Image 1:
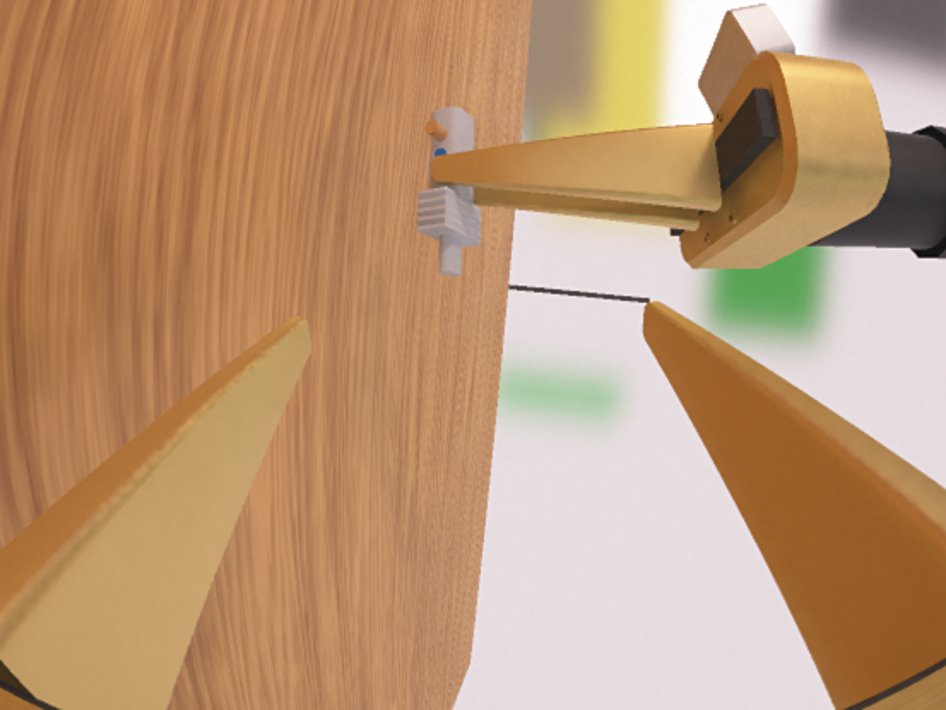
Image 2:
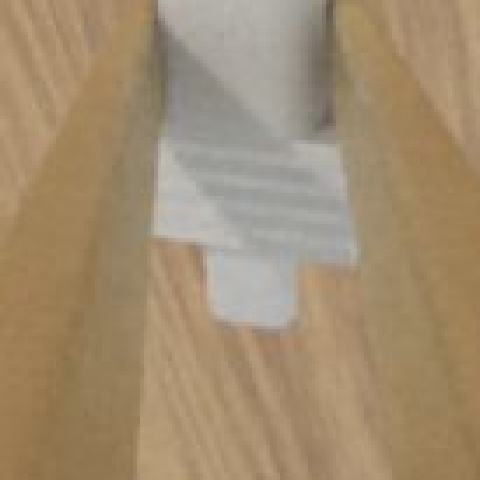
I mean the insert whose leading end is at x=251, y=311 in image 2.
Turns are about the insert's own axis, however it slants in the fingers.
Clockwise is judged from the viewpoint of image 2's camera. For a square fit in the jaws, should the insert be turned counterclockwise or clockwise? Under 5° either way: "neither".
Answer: Counterclockwise
